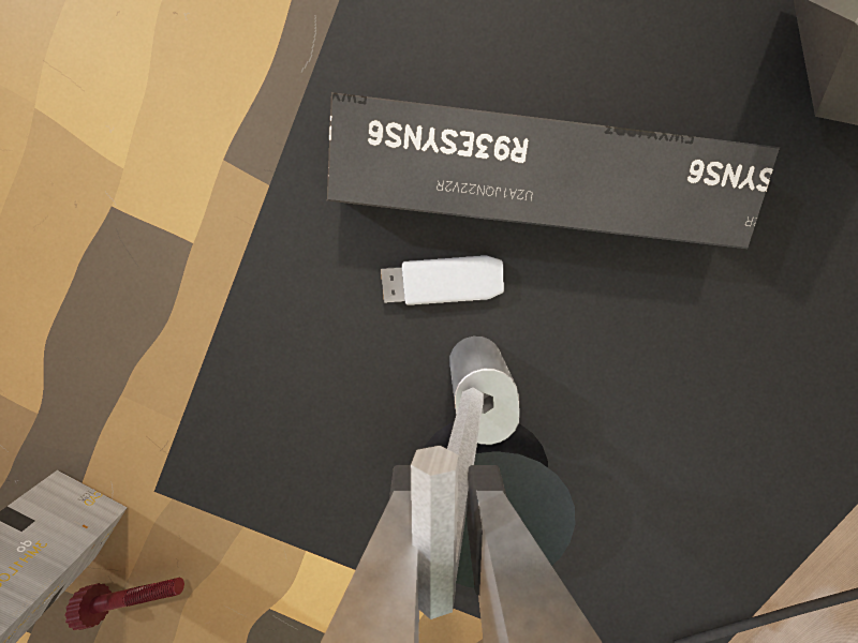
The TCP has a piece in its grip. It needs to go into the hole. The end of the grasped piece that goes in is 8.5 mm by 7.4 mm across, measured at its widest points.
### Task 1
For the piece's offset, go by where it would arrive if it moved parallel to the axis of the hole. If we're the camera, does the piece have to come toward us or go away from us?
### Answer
away from us
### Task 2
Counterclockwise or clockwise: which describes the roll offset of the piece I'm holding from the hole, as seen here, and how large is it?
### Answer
Clockwise, 7°.
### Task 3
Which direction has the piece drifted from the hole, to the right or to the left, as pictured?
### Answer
It has drifted to the left.
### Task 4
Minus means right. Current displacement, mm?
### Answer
3.1 mm
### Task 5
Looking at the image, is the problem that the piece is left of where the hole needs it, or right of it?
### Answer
It's left of it.
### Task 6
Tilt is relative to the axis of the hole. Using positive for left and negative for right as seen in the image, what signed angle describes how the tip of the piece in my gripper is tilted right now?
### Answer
-11°
